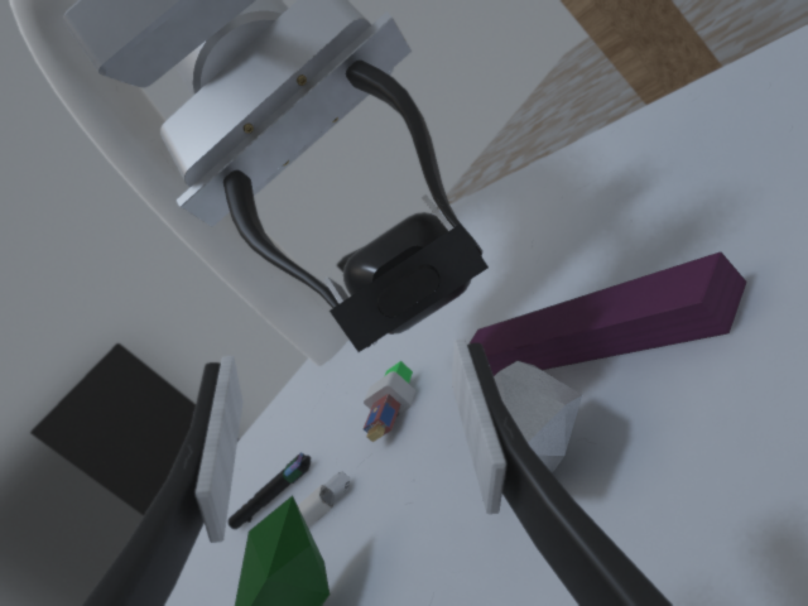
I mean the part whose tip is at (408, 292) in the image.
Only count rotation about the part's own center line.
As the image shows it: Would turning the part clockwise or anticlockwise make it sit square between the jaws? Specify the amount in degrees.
Anticlockwise, 6°
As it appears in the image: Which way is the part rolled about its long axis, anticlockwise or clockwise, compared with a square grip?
Clockwise
